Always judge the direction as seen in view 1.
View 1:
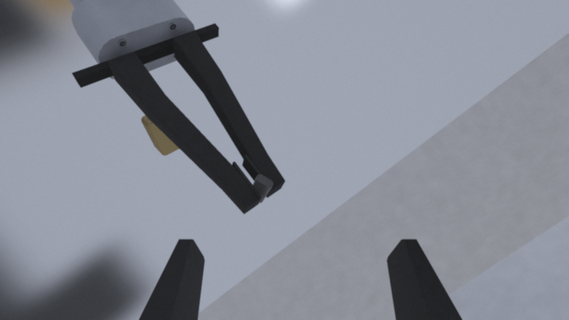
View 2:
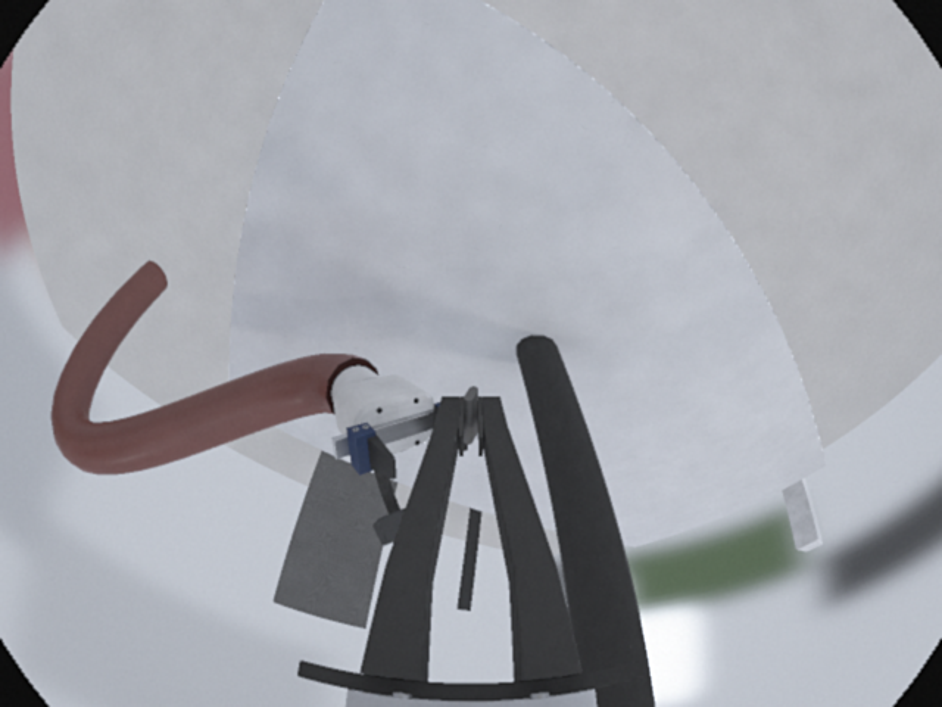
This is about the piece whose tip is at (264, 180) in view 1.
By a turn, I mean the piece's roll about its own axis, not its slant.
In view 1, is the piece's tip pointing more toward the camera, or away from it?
toward
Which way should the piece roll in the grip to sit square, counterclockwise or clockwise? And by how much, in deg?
23° clockwise
